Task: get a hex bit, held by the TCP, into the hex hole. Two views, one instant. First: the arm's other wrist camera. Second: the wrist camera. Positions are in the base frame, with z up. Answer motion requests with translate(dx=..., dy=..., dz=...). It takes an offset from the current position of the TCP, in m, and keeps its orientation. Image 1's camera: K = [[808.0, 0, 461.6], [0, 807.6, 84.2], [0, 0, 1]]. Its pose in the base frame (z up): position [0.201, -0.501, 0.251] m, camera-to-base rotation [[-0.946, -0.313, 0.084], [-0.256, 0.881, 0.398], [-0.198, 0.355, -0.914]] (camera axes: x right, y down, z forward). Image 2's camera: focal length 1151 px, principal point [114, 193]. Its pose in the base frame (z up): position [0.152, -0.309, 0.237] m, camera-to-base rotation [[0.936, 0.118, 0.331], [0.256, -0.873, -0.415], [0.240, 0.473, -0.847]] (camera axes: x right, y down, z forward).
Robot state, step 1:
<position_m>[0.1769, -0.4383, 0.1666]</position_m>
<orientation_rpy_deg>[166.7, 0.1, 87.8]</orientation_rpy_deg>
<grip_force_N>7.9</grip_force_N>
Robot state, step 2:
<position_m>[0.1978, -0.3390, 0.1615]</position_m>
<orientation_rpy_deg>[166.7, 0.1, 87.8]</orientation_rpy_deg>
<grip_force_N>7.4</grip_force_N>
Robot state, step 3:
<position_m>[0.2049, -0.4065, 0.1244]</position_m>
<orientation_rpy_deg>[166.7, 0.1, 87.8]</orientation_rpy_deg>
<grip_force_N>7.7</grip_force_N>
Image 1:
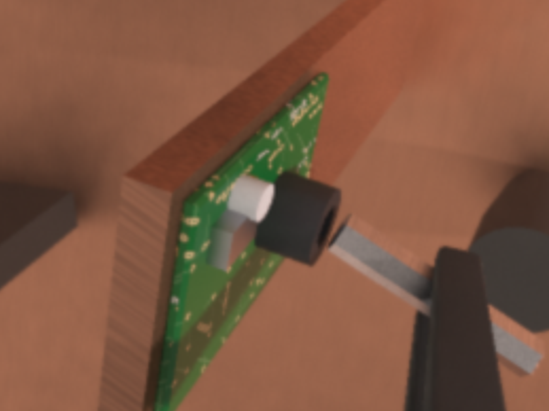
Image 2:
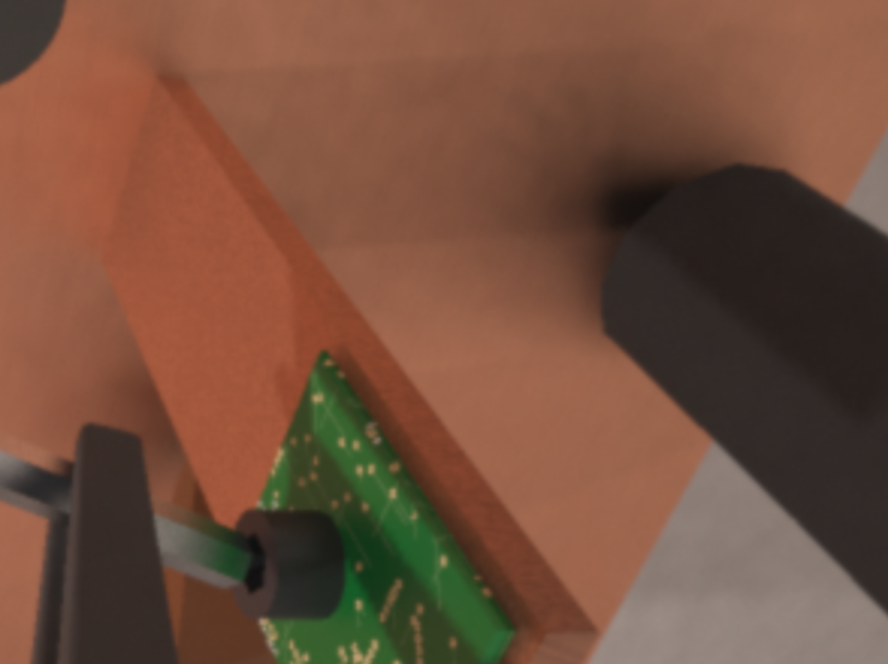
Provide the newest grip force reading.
7.7 N
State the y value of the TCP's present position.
-0.4065 m
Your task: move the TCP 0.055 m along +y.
translate(dx=0.0000, dy=0.0550, dz=0.0000)
